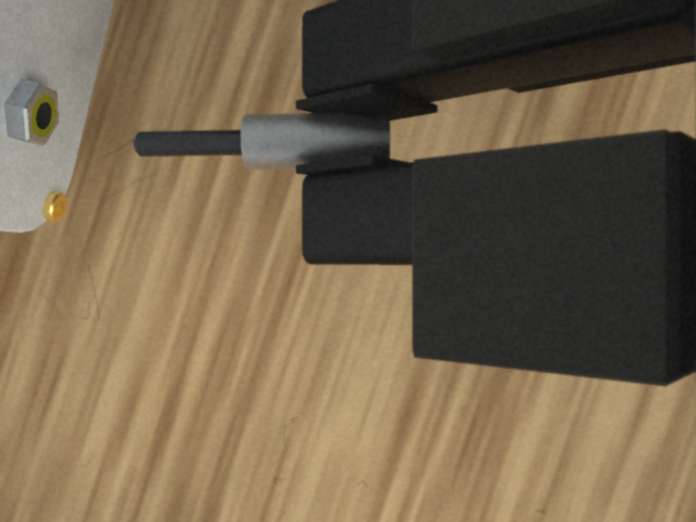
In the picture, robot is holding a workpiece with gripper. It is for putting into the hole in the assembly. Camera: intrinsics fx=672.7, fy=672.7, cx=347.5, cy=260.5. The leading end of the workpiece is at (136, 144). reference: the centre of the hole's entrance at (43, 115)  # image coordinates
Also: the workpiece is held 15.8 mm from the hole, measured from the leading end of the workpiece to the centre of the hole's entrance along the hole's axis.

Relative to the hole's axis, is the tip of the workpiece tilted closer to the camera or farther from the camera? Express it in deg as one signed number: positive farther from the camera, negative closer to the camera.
0
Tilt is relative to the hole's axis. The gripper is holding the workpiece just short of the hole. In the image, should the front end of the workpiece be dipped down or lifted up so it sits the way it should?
up
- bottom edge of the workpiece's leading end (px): (137, 153)
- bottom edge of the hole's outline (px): (41, 129)
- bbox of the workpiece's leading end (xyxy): [133, 135, 140, 153]
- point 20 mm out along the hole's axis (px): (161, 144)
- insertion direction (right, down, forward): [-0.97, -0.24, 0.07]
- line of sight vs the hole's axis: 60°
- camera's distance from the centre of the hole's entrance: 12.1 cm
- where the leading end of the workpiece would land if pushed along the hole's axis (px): (44, 121)
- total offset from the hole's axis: 1.0 mm
